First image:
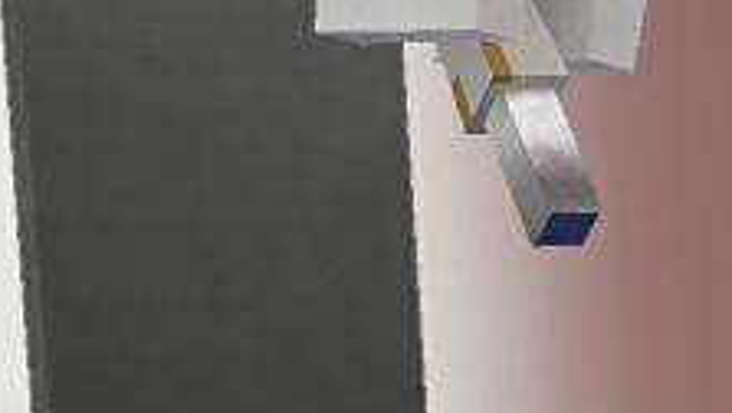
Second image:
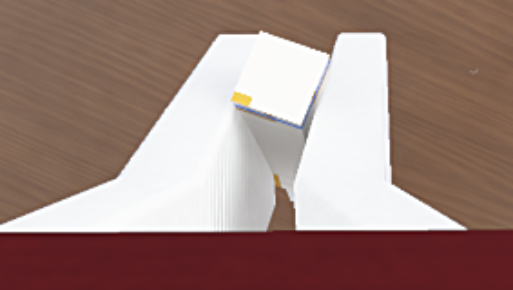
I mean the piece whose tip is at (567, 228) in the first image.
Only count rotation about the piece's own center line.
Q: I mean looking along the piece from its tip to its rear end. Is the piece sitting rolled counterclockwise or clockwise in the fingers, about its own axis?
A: counterclockwise

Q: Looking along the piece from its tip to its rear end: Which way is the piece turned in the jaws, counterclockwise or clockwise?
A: counterclockwise
